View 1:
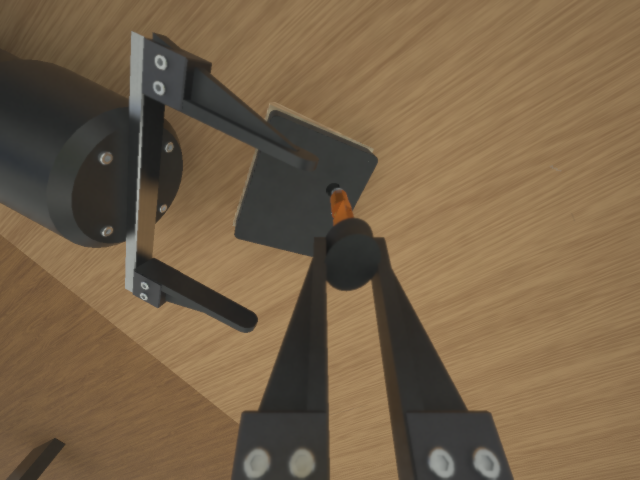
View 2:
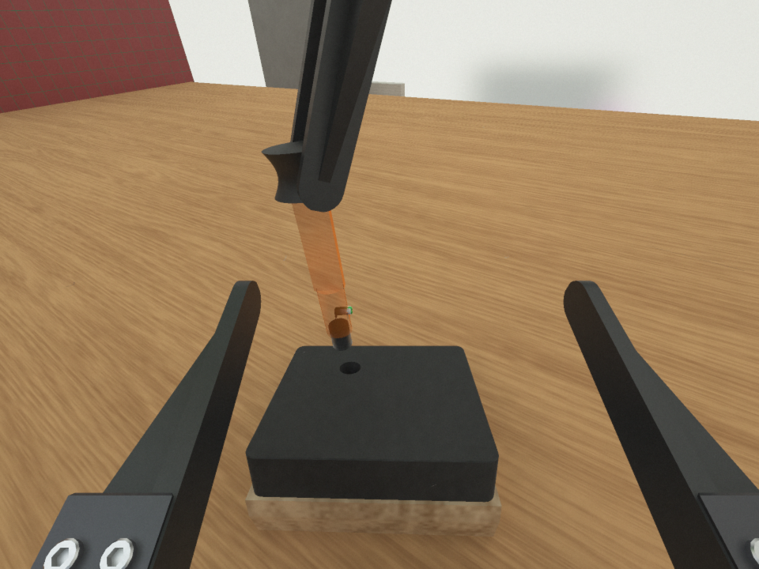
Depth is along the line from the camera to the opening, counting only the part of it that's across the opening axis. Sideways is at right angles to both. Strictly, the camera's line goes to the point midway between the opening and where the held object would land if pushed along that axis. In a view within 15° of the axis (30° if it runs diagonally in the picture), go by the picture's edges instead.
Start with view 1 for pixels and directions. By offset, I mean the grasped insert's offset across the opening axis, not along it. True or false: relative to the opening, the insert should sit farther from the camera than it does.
True
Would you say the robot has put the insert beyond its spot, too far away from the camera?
No
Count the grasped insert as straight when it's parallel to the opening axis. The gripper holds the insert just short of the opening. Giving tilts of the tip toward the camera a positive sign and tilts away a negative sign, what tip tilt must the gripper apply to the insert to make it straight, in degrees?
+12°
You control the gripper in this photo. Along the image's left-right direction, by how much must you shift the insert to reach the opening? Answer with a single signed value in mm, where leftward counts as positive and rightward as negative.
+1.0 mm
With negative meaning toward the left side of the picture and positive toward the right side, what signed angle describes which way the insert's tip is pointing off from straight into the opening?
+5°
